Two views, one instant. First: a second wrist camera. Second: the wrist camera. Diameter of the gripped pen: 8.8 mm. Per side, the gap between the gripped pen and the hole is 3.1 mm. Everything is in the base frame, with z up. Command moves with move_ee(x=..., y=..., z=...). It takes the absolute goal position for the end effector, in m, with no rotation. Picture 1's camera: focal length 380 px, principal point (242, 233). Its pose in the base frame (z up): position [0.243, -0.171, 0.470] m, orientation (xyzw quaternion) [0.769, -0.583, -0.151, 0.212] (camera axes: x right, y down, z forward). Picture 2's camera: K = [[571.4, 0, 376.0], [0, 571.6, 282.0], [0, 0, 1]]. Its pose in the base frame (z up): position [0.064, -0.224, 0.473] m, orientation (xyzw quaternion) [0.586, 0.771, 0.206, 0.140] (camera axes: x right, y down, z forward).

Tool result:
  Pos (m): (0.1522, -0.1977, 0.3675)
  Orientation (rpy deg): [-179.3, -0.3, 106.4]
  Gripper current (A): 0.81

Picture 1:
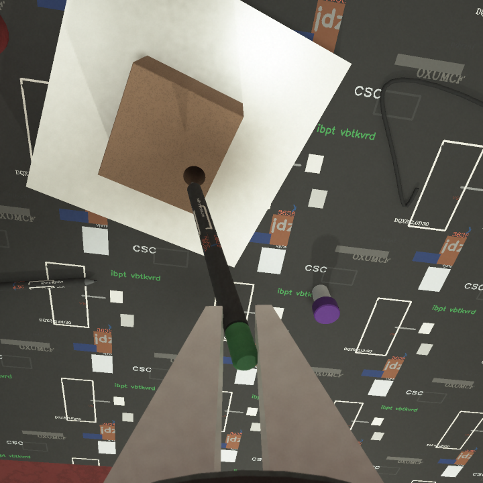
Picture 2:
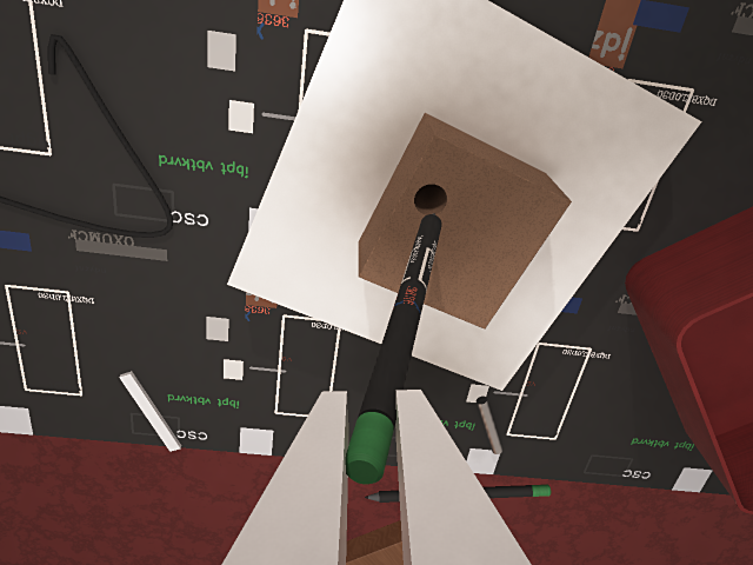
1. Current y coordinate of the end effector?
-0.1977
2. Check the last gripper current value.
0.81 A
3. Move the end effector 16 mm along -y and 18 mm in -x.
move_ee(x=0.1342, y=-0.2137, z=0.3675)
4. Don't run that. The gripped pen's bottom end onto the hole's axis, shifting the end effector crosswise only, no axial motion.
move_ee(x=0.1509, y=-0.1982, z=0.3675)
